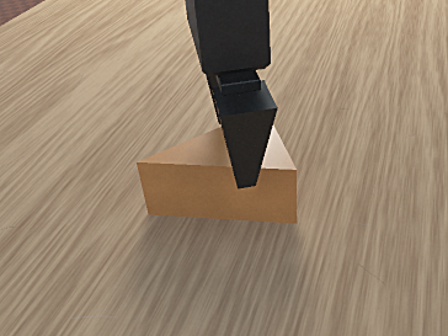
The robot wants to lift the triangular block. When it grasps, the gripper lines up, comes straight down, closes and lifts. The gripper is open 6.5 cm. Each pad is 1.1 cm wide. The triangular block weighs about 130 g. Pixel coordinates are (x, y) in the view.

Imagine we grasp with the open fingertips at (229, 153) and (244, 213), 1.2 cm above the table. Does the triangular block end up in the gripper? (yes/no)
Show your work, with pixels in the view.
Way in: clear.
The fingers overlap it by 3.1 cm from their tips.
Width at the pads: 5.2 cm
Once gripped, the pads press on it about 20° from head-on.
Weight: about 130 g
Center of mass: (235, 171), 0.1 cm horizontally from the middle of where it's gripped
The pads can hold that.
Answer: yes
